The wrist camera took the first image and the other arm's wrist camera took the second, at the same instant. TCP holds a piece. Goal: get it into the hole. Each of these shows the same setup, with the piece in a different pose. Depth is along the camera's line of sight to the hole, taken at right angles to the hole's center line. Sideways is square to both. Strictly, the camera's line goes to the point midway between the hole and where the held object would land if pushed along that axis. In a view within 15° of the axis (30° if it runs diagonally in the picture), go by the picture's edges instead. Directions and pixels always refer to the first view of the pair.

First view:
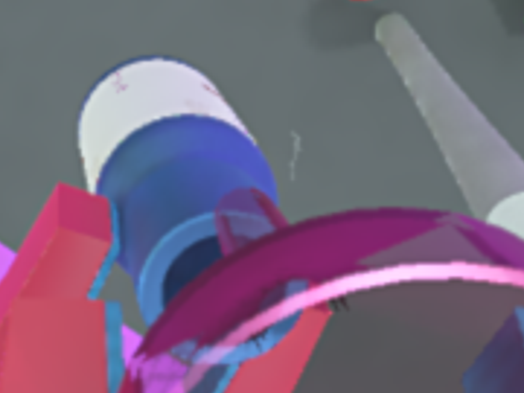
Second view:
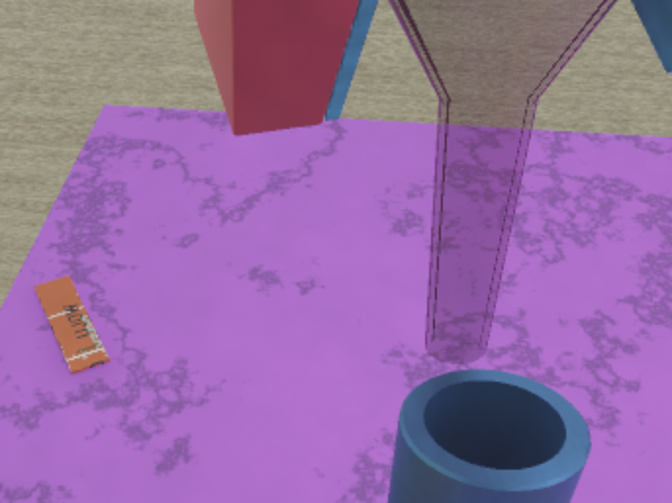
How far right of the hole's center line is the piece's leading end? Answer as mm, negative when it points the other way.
6.2
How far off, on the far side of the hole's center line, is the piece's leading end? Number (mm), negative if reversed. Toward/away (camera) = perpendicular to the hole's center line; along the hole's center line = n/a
-9.2
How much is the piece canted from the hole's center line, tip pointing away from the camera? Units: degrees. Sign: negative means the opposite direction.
3
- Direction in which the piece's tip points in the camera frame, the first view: [0.04, -0.32, 0.95]

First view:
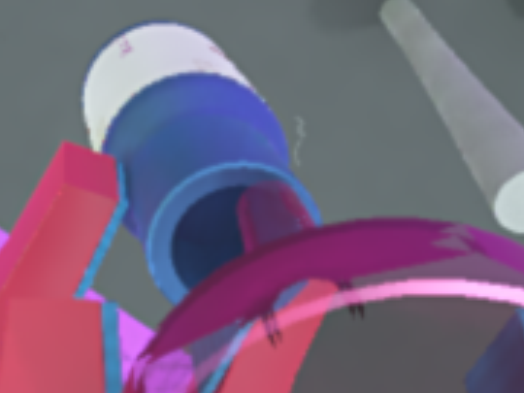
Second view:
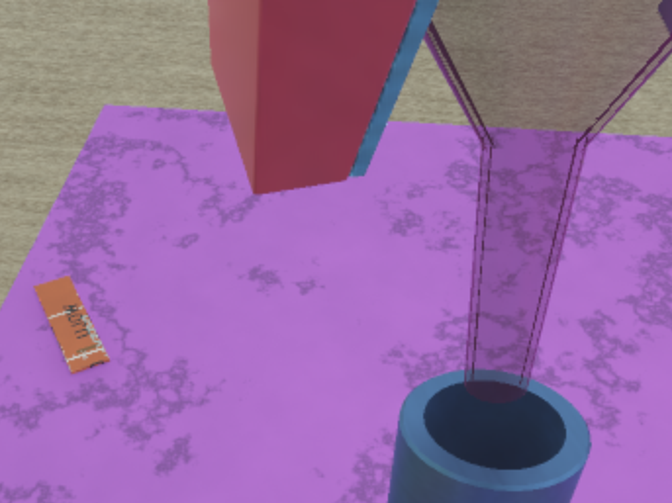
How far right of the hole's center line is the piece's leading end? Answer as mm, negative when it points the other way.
5.5
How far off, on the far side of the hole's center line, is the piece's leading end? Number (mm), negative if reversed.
-2.6
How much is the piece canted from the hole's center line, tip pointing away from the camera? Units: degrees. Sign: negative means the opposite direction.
3
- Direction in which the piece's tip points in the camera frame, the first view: [0.09, -0.35, 0.93]

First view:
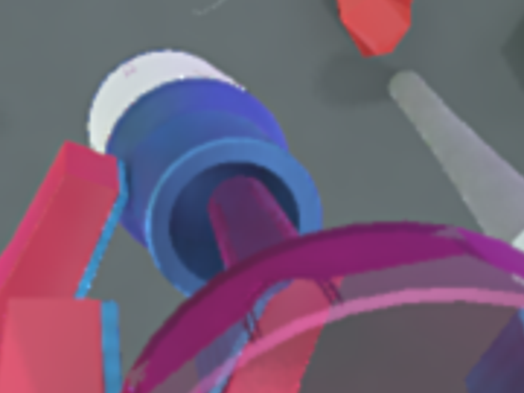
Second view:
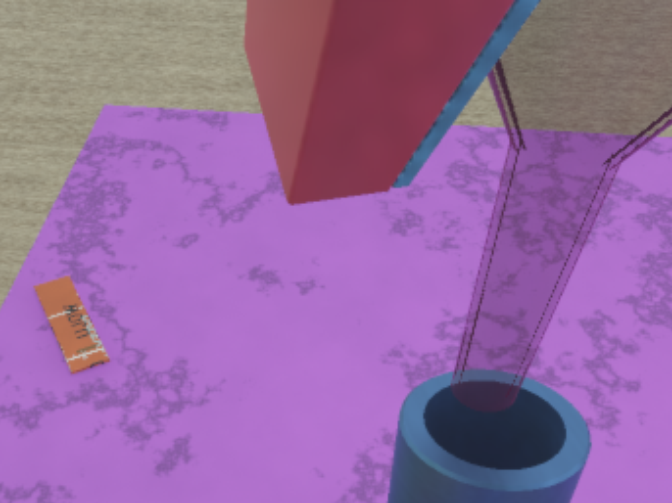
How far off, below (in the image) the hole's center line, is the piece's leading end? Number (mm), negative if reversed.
-3.0
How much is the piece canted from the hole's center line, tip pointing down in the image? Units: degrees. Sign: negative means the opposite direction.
-7
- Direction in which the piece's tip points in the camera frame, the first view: [0.03, -0.36, 0.93]

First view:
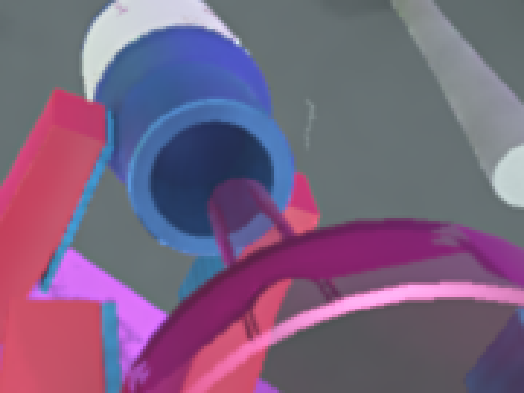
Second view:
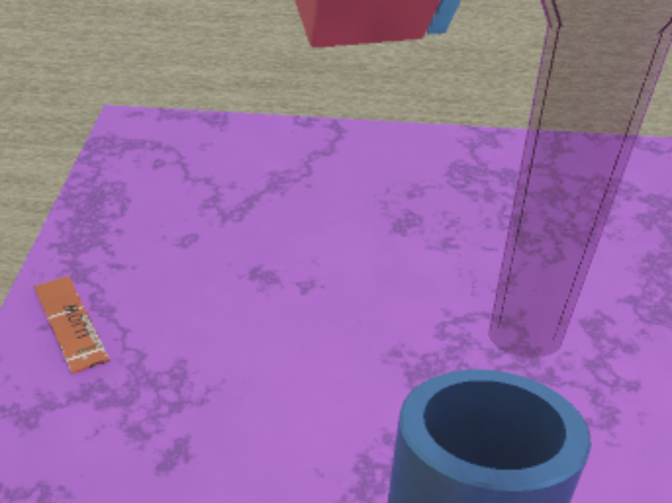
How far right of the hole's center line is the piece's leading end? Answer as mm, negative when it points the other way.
1.5
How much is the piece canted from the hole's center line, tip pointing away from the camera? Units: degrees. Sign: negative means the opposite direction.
0
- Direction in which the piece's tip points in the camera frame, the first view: [0.03, -0.36, 0.93]
